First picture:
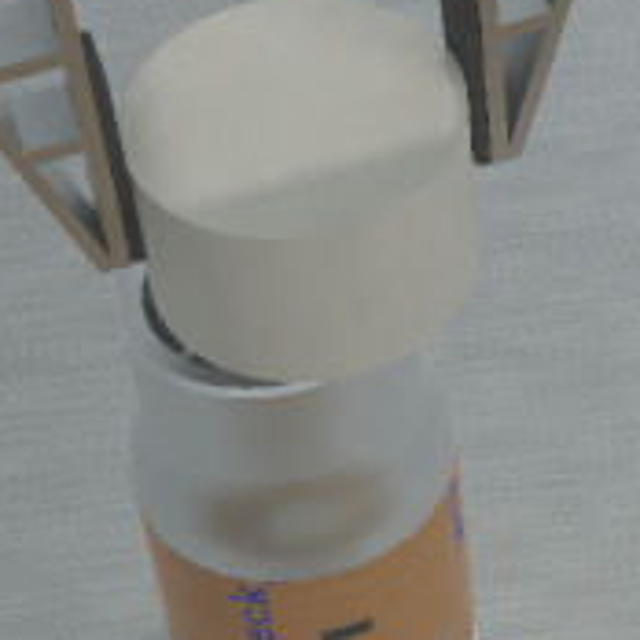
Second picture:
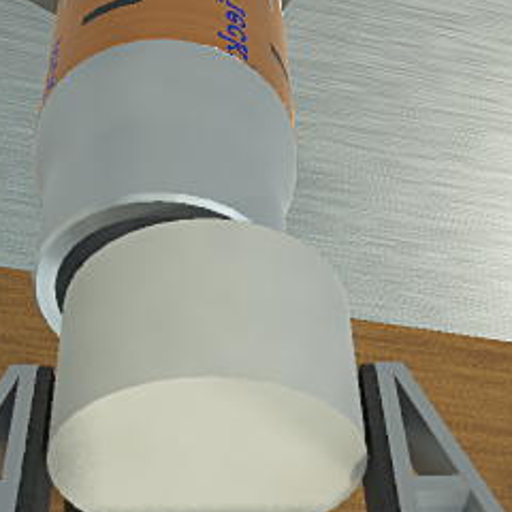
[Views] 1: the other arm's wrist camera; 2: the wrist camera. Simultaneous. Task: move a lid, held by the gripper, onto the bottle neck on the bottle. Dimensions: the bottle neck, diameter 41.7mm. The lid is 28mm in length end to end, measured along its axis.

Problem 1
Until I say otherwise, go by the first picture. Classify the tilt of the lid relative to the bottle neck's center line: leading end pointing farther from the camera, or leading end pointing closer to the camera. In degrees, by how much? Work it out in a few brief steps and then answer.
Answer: If it were straight, the lid would be seen about 46° from end-on
It's seen about 43° from end-on
Its tail end leans 46 - 43 = 3° closer to the camera, so its leading end points farther from the camera
Final answer: farther, 3°
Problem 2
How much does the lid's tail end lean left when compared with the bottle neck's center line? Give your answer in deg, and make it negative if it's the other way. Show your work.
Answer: Leading end at x=313, y=257
20 mm back along its center line: x=299, y=153
If it were straight, that would be at x=296, y=148
The difference has a component of 1.3 px right
At about 7.63 px/mm, that's 1.3 / 7.63 = 0.2 mm
Its tail end leans asin(0.2 / 20) = 1° that way, so its leading end points left
Final answer: -1
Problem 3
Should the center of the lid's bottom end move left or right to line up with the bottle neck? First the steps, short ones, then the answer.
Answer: Leading end at x=313, y=257, bottle neck at x=264, y=282
Gap along the axis ≈ 3.5 mm
Pushed straight on, it lands at x=316, y=275
Its miss has a component of 52.9 px right
Scale that way ≈ 7.27 px/mm
Offset = 52.9 / 7.27 = 7.3 mm
Final answer: left
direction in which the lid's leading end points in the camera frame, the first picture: [0.05, 0.69, 0.73]
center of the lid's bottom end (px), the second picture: x=206, y=320
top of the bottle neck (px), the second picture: x=161, y=297
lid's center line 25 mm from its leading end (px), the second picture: x=207, y=454
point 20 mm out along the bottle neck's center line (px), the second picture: x=158, y=395
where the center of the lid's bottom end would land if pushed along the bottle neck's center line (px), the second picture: x=205, y=304
